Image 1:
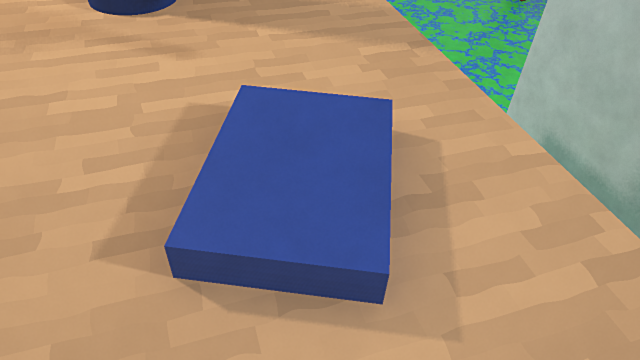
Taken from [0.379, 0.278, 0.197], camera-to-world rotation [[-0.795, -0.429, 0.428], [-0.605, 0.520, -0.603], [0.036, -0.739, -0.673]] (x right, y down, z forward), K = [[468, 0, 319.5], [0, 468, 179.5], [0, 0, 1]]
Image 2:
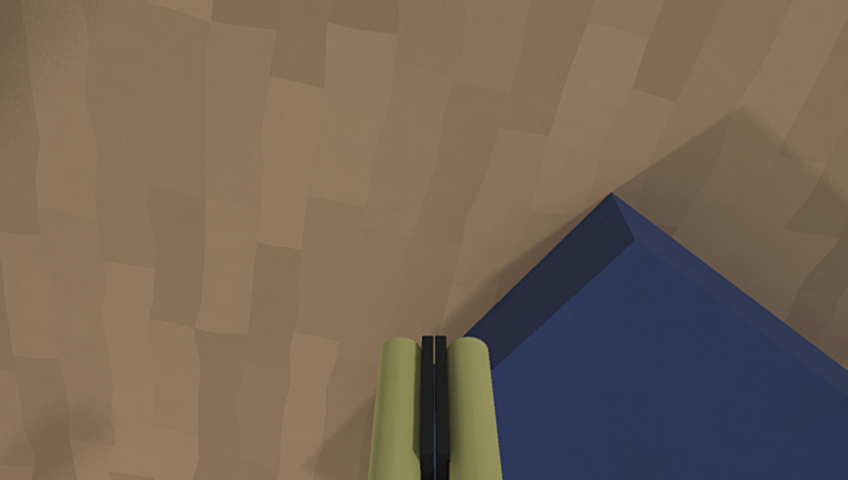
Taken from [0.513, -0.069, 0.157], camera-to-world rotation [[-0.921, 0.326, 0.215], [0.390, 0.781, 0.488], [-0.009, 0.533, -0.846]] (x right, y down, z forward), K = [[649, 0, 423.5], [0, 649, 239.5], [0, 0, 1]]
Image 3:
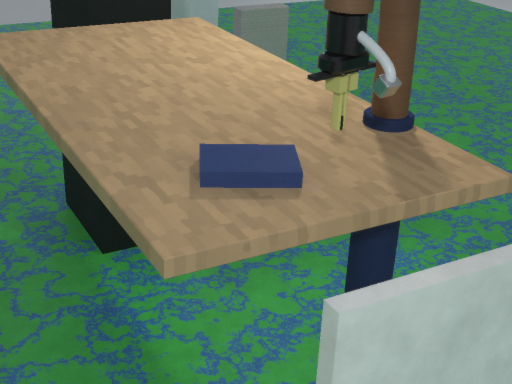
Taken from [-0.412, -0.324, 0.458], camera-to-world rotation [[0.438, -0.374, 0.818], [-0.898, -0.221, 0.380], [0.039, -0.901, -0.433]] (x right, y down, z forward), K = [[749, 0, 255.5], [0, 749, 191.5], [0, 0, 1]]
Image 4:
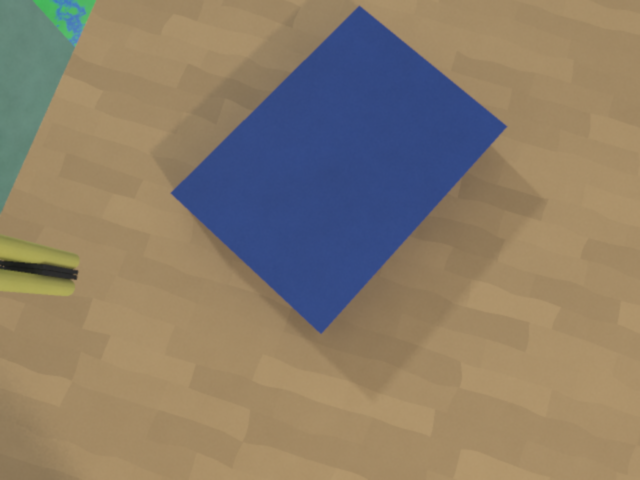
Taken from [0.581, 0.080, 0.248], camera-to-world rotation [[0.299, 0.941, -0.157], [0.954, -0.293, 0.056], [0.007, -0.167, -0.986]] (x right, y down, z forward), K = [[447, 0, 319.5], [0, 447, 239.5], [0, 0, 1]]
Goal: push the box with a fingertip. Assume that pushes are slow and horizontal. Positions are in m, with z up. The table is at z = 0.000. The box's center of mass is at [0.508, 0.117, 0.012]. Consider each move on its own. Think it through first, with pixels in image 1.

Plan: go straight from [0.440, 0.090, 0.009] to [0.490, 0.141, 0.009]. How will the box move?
Center of mass: [299, 175]
Path: [422, 207] to [296, 217]
Looking along the push, its line passes 0.030 m left of the center of mass.
Pushing on the left turns it clockwise.
Answer: It slides, and turns clockwise by about 30° (seen from above).

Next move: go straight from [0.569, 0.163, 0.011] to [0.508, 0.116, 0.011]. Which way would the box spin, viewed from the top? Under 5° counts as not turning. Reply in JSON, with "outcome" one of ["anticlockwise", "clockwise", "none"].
Center of mass: [299, 175]
Path: [170, 173] to [300, 177]
The line of the push goes through the center of mass.
That leaves almost no lever to turn it.
Answer: {"outcome": "none"}
